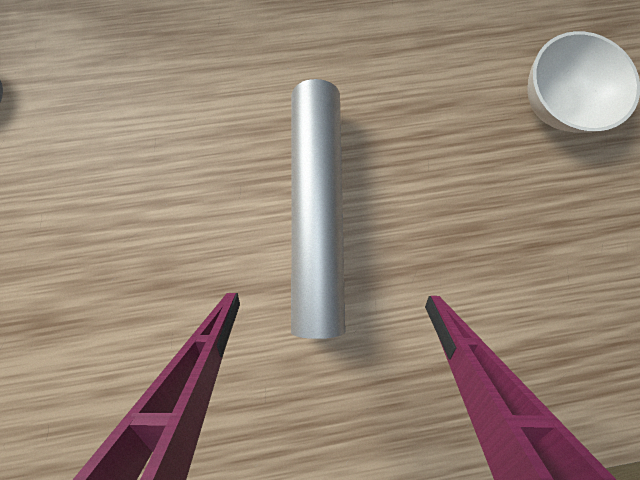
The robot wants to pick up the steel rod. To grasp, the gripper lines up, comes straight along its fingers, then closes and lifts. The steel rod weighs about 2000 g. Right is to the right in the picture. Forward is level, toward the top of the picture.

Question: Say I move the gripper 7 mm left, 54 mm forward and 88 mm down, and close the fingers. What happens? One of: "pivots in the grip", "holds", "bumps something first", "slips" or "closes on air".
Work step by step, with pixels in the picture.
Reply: Open fingertips: (264, 222) and (370, 224)
Their height above the table: 10 mm
Way in: clear.
The fingers overlap it by 43 mm from their tips.
Width at the pads: 41 mm
Once gripped, the pads press on it head-on.
Weight: about 2000 g
Center of mass: (317, 207)
That's more twist than the pads can resist.
Answer: pivots in the grip
